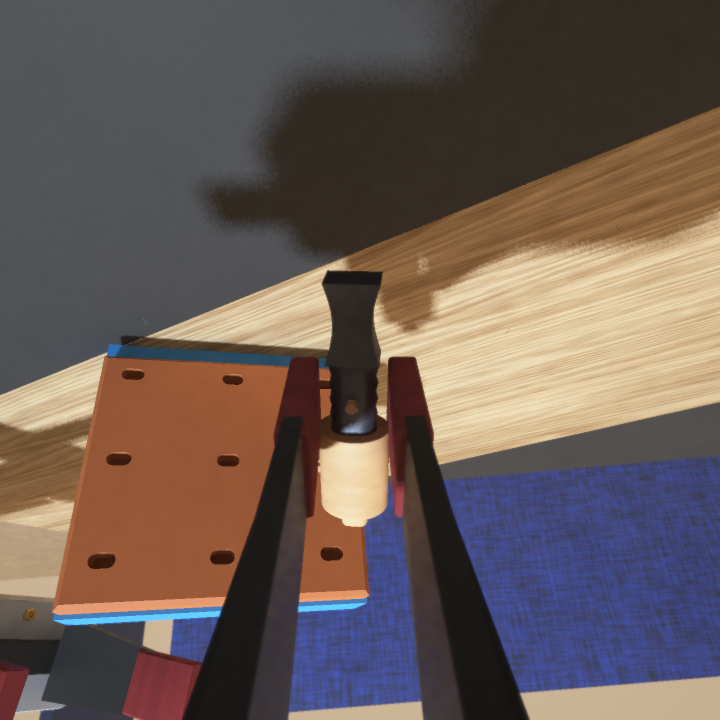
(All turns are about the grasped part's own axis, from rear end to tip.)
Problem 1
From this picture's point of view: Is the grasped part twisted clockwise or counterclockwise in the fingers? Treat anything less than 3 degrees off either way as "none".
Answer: clockwise
